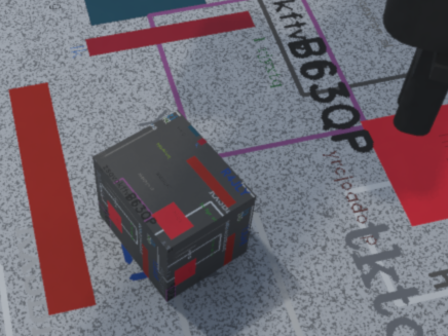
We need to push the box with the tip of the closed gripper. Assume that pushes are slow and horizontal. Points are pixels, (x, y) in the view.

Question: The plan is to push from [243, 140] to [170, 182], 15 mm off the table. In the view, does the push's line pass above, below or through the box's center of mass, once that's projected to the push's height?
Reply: Above it

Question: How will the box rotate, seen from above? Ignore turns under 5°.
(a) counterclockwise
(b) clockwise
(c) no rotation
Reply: a
